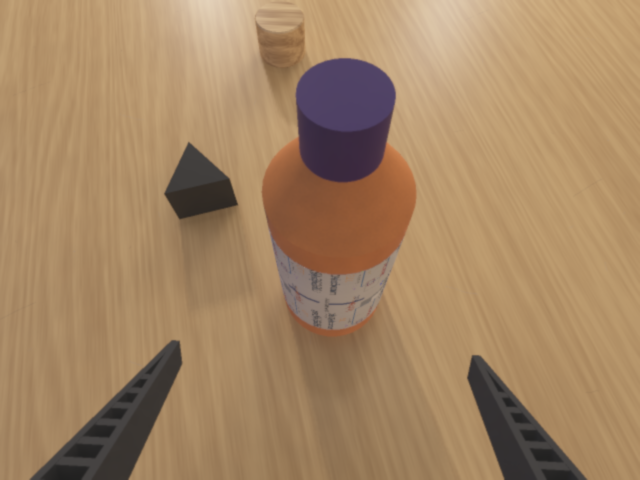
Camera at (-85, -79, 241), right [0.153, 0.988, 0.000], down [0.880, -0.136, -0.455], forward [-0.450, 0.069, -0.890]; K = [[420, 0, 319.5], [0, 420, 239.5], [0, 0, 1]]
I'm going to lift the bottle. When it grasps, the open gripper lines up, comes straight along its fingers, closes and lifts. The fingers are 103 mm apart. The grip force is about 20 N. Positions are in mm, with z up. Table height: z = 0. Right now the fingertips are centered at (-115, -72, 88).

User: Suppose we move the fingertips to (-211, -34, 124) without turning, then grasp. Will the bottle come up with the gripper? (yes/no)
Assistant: yes
